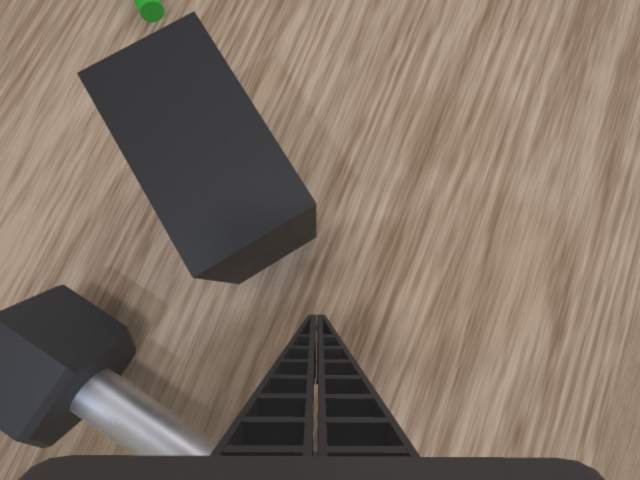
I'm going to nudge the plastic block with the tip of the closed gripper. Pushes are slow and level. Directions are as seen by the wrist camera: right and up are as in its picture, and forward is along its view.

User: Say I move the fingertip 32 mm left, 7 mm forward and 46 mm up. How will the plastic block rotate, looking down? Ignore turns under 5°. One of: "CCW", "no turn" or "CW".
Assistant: no turn

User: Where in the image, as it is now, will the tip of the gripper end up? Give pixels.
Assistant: [247, 230]
